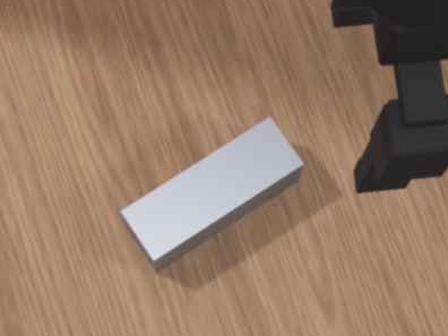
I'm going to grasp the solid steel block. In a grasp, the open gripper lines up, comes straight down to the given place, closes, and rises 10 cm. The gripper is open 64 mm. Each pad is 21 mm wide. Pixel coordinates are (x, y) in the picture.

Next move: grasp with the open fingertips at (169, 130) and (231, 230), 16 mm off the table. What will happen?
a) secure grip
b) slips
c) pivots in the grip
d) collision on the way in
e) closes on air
a
